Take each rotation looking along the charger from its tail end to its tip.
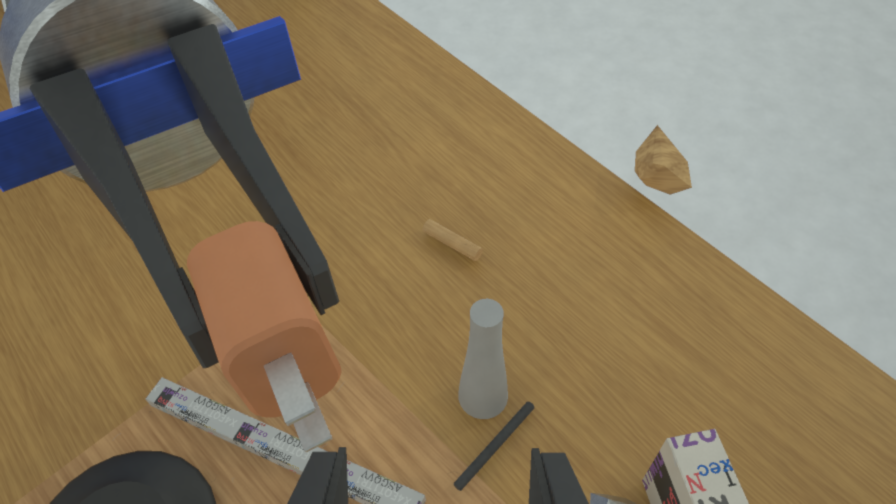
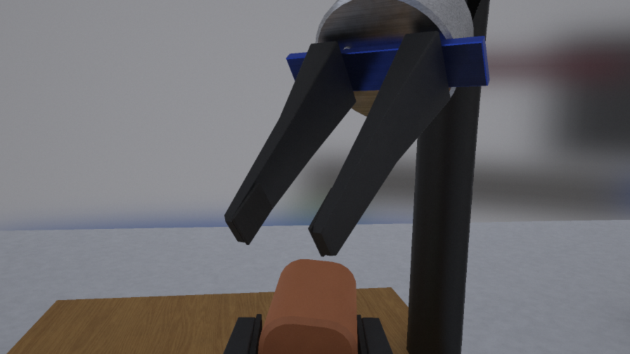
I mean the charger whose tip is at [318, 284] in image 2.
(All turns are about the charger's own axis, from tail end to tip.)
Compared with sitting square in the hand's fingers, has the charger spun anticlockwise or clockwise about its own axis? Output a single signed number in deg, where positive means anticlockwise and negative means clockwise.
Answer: -4
